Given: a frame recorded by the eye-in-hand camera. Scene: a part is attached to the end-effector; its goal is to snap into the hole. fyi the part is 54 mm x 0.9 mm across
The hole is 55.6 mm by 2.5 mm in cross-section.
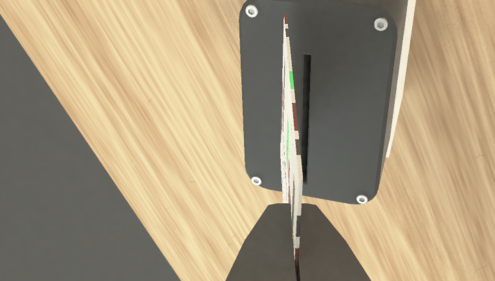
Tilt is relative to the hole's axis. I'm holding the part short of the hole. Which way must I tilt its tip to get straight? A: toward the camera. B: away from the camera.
A

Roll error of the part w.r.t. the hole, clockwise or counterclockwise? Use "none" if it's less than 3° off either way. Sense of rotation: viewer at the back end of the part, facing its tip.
none

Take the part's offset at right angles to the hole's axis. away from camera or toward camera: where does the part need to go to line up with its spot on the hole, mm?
away from camera, 14 mm

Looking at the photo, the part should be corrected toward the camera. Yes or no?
No

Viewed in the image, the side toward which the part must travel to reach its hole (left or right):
Right
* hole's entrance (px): x=304, y=123
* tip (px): x=283, y=88
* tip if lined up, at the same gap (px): x=300, y=133
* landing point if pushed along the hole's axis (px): x=288, y=79
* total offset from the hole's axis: 19 mm
